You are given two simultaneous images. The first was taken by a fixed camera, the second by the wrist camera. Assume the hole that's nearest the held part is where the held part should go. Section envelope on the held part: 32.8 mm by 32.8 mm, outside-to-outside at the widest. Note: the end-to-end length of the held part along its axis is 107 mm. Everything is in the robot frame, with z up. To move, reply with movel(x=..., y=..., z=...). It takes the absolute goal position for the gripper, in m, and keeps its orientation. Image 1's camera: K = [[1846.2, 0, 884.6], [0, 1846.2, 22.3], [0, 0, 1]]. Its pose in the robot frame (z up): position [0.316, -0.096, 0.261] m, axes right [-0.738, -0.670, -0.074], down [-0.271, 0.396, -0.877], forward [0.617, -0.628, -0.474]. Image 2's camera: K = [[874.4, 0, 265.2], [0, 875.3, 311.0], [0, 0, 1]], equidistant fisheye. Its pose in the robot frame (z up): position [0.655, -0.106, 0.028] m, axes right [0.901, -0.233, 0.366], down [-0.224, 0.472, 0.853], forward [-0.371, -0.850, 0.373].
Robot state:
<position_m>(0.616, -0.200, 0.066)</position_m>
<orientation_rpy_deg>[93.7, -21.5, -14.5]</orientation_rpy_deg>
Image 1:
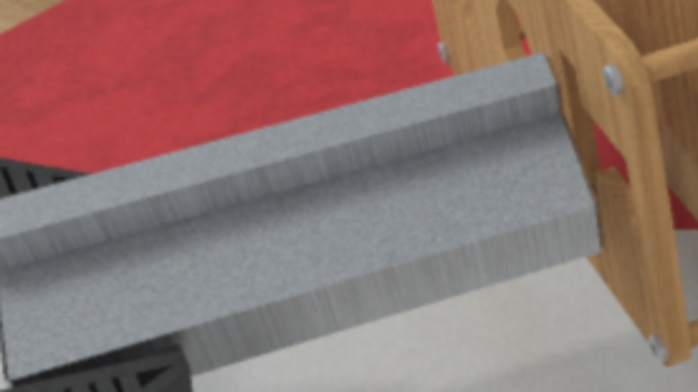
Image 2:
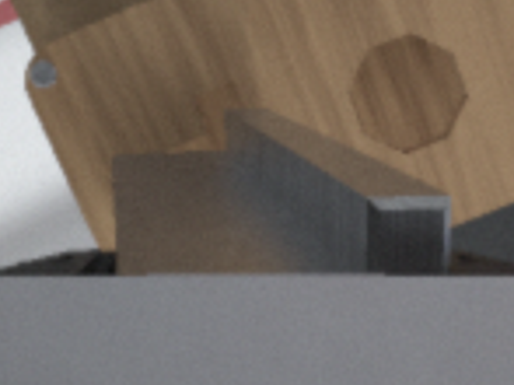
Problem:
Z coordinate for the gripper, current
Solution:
0.066 m
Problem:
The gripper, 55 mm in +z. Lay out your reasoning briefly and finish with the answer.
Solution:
Now at (0.616, -0.200, 0.066)
Move by (0.000, 0.000, 0.055)
x: 0.616 + 0.000 = 0.616
y: -0.200 + 0.000 = -0.200
z: 0.066 + 0.055 = 0.121
So: movel(x=0.616, y=-0.200, z=0.121)
